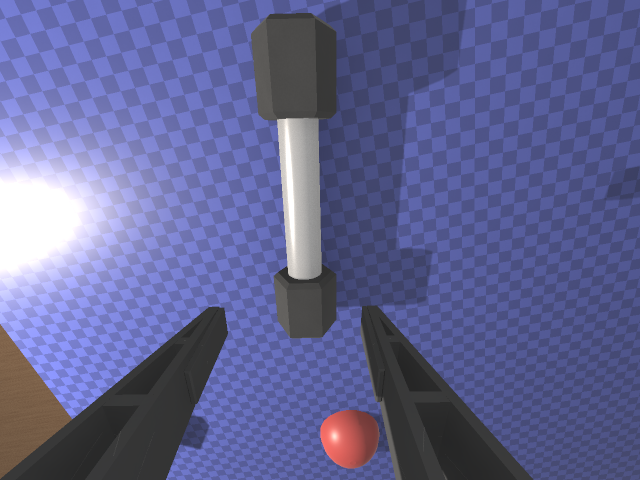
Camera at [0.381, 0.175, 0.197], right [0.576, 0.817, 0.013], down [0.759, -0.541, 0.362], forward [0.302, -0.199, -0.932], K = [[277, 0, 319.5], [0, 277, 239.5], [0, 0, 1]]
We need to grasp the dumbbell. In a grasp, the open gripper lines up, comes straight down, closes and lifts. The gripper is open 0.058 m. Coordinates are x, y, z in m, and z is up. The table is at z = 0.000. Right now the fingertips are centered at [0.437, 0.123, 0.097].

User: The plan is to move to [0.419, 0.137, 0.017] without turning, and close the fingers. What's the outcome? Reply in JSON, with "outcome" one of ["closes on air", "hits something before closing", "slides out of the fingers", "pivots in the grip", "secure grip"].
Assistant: {"outcome": "secure grip"}
